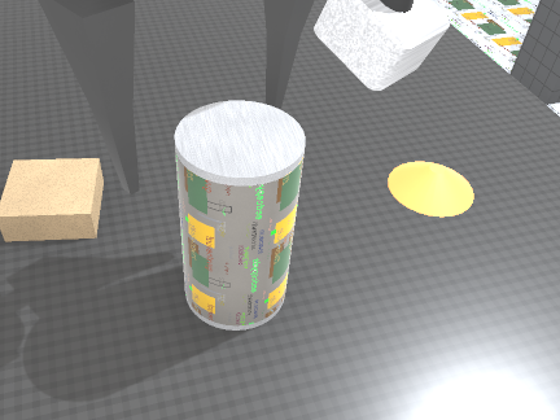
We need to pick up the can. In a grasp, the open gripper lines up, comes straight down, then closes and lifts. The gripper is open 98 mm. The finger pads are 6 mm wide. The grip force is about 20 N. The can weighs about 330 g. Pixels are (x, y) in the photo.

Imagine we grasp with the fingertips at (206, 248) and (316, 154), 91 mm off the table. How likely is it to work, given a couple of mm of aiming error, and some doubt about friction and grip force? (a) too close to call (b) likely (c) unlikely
a
